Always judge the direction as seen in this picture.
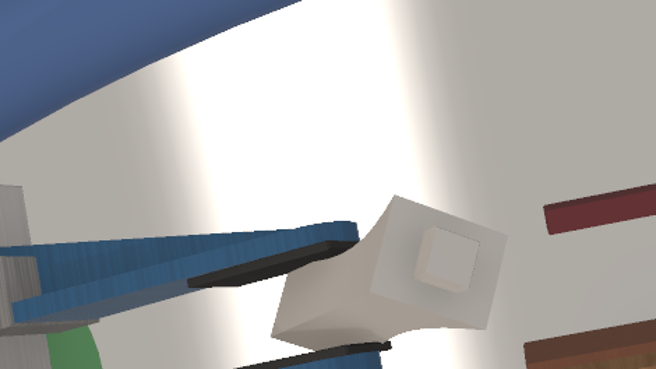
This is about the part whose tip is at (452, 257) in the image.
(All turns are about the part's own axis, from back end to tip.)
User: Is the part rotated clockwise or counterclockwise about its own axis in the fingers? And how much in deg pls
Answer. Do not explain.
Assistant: clockwise, 25.3°
